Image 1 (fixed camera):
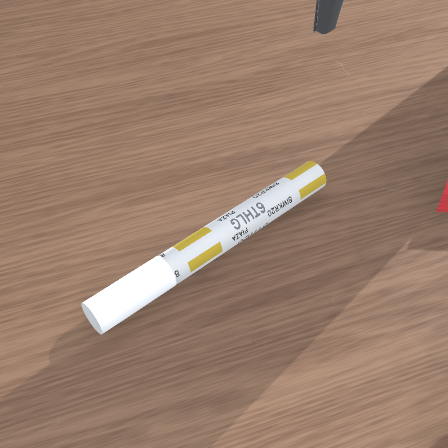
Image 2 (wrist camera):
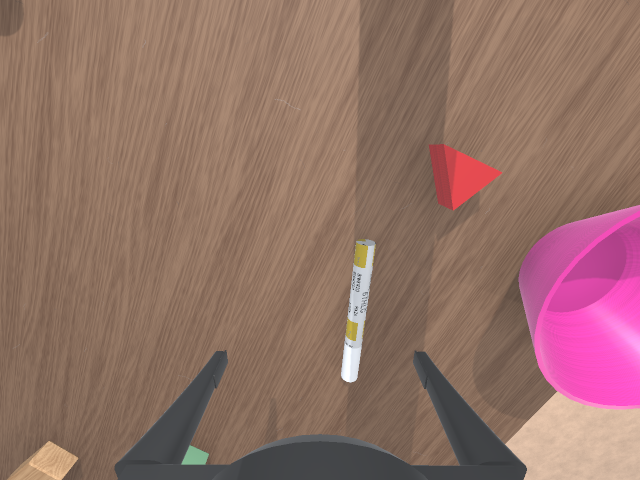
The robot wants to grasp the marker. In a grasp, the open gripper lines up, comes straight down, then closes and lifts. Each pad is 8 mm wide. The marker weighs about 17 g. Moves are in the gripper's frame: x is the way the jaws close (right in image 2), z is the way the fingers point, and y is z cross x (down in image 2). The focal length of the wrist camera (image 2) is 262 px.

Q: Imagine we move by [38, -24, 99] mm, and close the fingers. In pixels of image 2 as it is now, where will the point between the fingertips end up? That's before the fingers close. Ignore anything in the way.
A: [367, 242]

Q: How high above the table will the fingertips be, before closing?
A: 8 mm

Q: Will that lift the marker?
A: Yes

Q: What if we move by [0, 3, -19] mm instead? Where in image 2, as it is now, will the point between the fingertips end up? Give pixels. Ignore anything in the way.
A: [320, 396]

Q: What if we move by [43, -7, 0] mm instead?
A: [410, 344]

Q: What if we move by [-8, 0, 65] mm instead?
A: [309, 289]

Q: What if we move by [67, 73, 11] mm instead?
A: [428, 437]
